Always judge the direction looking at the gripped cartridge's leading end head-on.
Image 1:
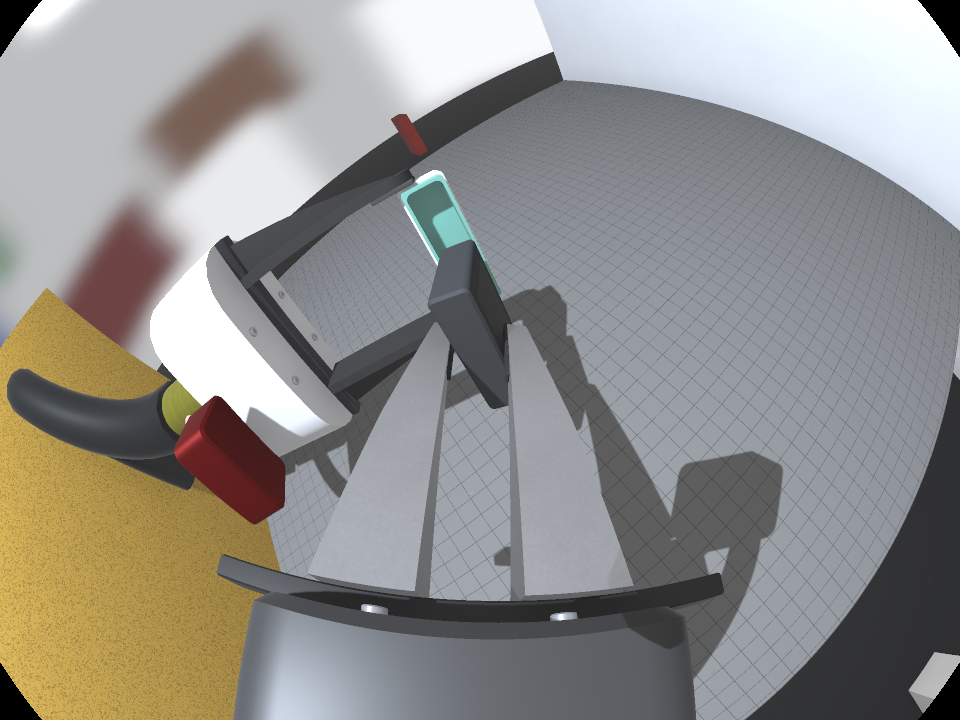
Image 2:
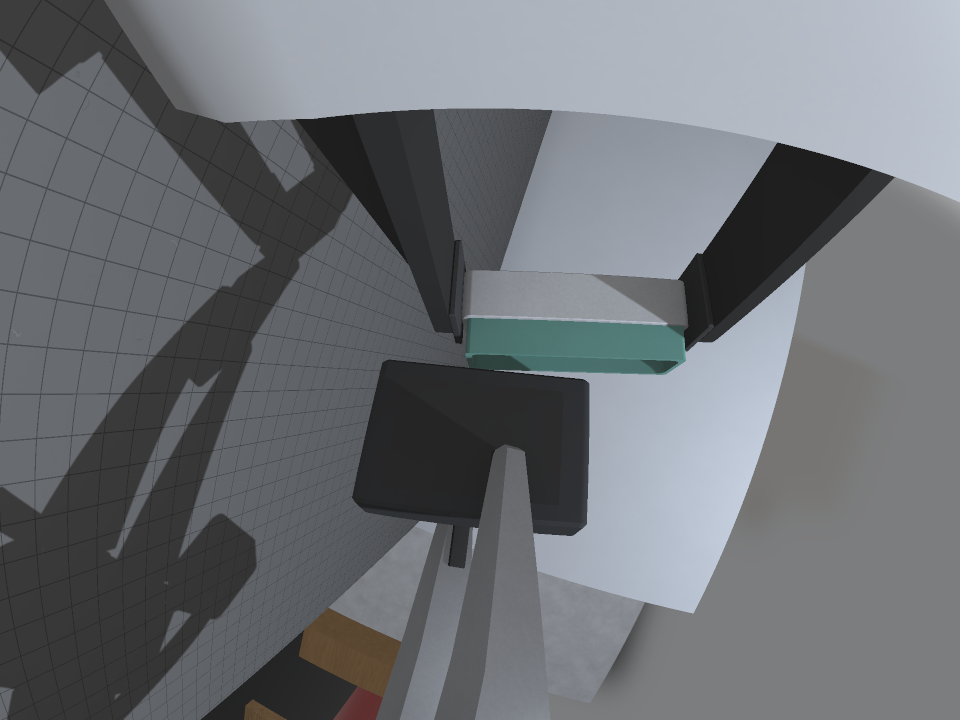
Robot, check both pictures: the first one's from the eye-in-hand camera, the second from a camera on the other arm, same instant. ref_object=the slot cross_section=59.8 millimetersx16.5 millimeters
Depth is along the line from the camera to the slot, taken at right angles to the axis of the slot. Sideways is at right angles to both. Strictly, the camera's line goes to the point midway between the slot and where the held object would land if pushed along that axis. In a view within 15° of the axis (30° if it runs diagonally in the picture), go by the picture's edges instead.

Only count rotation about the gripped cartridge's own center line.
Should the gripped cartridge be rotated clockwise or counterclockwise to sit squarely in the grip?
Counterclockwise
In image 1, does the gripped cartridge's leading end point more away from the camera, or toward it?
Away
